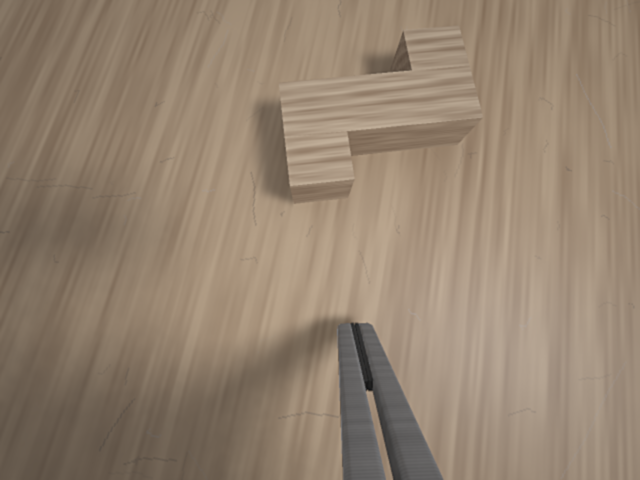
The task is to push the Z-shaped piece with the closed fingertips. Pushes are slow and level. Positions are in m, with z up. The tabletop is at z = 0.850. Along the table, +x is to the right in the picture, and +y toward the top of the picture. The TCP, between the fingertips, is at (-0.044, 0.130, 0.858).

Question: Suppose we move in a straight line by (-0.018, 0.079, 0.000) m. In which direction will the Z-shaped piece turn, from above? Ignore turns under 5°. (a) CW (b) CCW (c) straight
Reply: a
